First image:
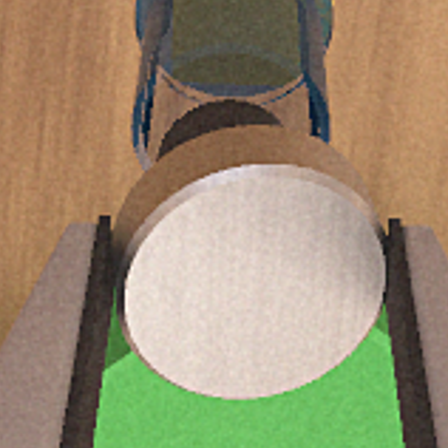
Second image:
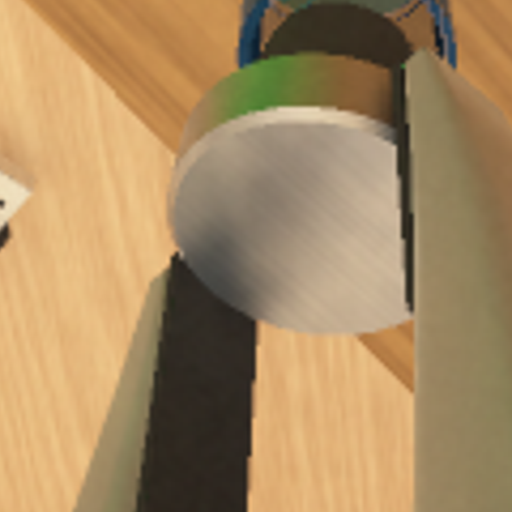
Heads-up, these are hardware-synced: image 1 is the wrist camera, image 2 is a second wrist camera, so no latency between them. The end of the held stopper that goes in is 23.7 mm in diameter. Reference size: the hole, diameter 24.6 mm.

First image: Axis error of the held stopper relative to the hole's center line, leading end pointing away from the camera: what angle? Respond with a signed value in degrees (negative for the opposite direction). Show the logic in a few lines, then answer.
Leading end at (224, 159)
20 mm back along its center line: (247, 252)
If it were straight, that would be at (220, 255)
The difference has a component of 2.3 px nearer to the camera
At about 6.81 px/mm, that's 2.3 / 6.81 = 0.3 mm
Its back end leans asin(0.3 / 20) = 1° that way, so its leading end points further from the camera
So: 1
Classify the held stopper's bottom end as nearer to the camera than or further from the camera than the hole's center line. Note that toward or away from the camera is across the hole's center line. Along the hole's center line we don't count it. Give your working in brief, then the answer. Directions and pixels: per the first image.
The first image: leading end at (224, 159), hole at (230, 131)
The second image: leading end at (340, 61), hole at (347, 59)
Let g be the gap along the axis, d the offset away from the first image's camera, and s the offset to the right in the first image
s ≈ -0.8 mm
In the first image it looks 3.7 mm out along the axis: 0.55 g + 0.84 d = 3.7
In the second image it looks 0.3 mm out along the axis: 0.55 g - 0.61 d + 0.57 s = 0.3
Solving: g = 3.6 mm, d = 2.0 mm
So: Further
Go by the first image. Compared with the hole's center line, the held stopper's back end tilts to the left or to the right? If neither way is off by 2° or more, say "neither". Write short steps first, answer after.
Leading end at (224, 159)
20 mm back along its center line: (247, 252)
If it were straight, that would be at (220, 255)
The difference has a component of 26.4 px to the right
At about 8.17 px/mm, that's 26.4 / 8.17 = 3.2 mm
Its back end leans asin(3.2 / 20) = 9° that way, so its leading end points to the left
So: Right
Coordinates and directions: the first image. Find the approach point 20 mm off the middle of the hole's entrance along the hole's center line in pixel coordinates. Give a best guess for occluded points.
(228, 222)
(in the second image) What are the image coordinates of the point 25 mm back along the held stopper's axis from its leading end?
(318, 217)
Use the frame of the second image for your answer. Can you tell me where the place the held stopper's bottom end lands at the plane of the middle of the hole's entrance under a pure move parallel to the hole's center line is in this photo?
(340, 45)
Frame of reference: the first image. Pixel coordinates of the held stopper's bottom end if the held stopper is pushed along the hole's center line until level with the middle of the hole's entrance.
(224, 143)
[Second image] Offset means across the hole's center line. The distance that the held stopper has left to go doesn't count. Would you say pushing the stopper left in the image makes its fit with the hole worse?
Yes
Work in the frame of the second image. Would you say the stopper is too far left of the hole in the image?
Yes
